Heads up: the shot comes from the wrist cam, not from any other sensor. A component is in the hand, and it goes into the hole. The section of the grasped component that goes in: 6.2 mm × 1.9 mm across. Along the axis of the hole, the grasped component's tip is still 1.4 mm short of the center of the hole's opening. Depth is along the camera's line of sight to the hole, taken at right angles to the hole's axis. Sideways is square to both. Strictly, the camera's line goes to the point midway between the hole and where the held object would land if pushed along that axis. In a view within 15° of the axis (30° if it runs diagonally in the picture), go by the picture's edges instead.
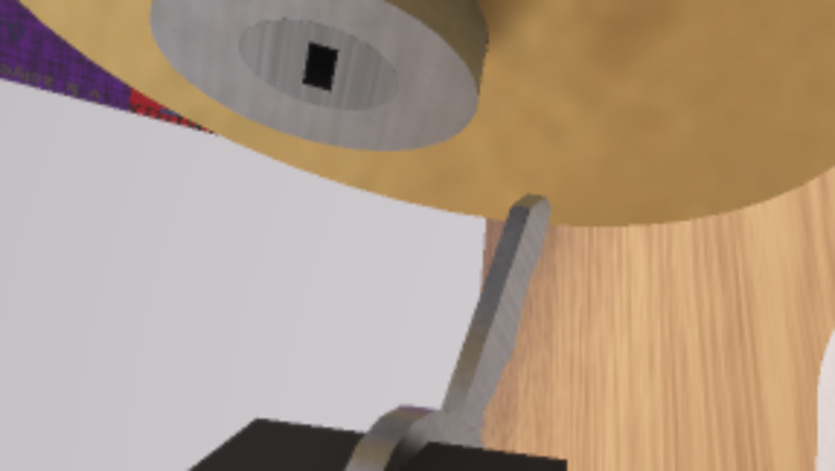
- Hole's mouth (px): [320, 66]
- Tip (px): [539, 200]
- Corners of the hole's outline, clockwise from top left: [309, 41], [338, 49], [331, 91], [302, 83]
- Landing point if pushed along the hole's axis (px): [541, 188]
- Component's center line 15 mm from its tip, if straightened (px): [519, 339]

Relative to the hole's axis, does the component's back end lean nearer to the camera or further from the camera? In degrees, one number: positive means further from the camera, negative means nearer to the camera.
0

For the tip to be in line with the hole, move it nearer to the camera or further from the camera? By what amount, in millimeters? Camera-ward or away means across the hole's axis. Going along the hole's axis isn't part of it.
11 mm nearer

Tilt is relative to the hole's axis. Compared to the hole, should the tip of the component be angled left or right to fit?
Left.

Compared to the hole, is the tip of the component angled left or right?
Right.

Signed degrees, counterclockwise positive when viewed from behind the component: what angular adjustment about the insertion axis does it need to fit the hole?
-27

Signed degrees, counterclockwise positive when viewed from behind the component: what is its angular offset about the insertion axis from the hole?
+27
